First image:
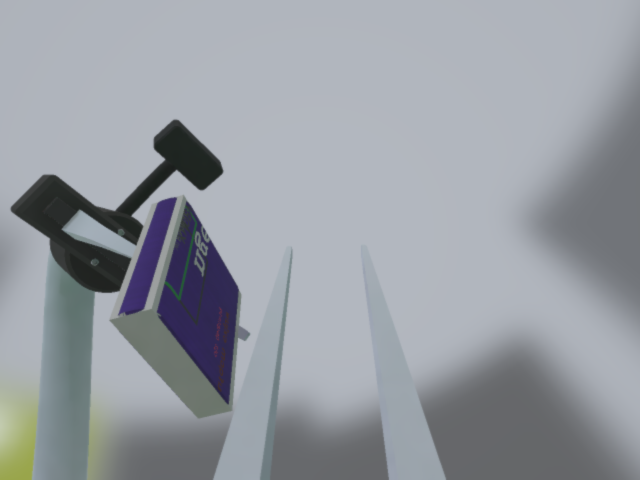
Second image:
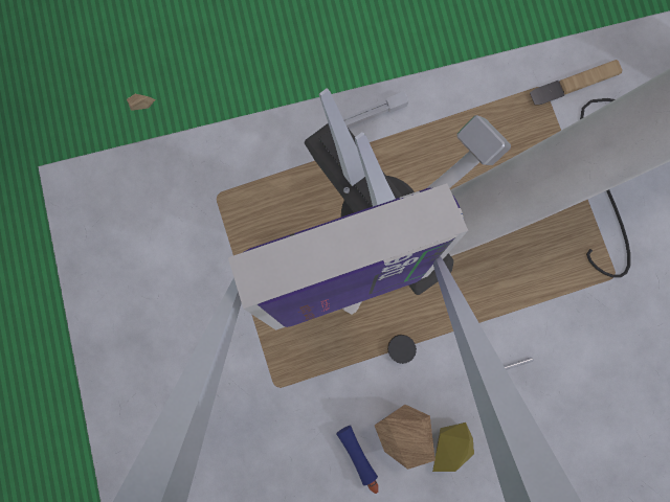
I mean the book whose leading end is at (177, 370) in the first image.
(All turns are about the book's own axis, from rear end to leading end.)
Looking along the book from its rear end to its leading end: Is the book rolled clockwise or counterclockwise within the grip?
counterclockwise
